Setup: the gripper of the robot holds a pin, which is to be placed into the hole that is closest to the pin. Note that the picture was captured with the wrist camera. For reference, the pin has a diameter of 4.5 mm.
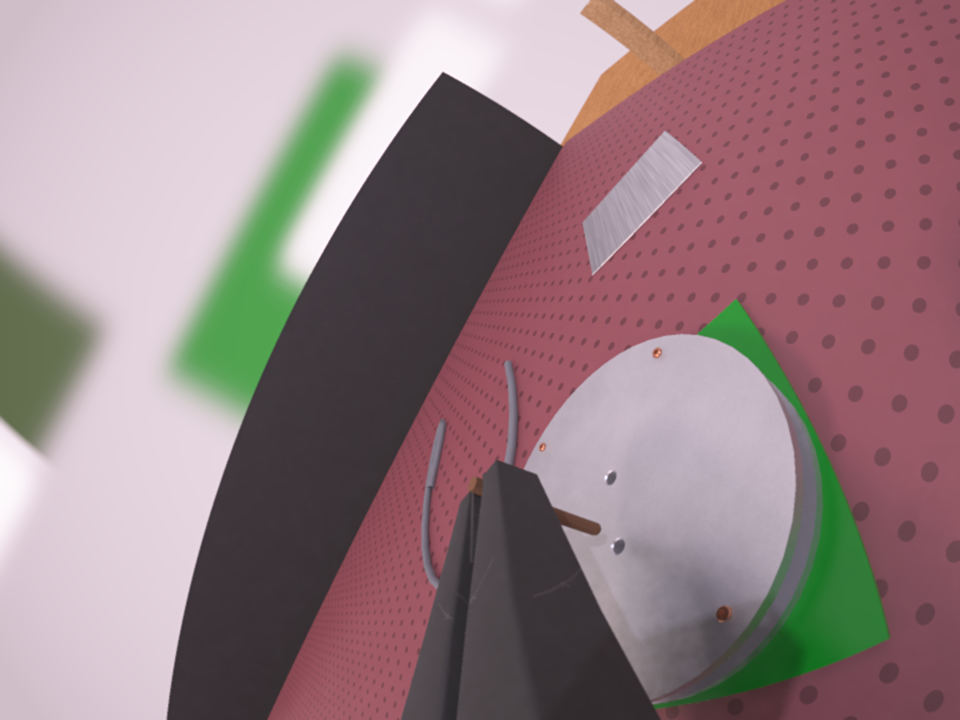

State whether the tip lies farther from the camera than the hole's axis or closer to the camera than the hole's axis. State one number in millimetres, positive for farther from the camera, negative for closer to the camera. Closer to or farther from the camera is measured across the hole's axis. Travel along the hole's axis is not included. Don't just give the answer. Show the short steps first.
Tip at (599, 530), hole at (617, 546)
Gap along the axis ≈ 9.1 mm
Pushed straight in, it lands at (617, 536)
Its miss has a component of 3.5 px farther from the camera
Scale that way ≈ 2.04 px/mm
Offset = 3.5 / 2.04 = 1.7 mm
Answer: 1.7
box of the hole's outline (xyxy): [612, 538, 623, 553]
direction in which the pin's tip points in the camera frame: [0.84, 0.45, 0.29]
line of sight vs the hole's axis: 45 deg
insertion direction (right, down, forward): [0.84, 0.45, 0.29]
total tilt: 0 deg
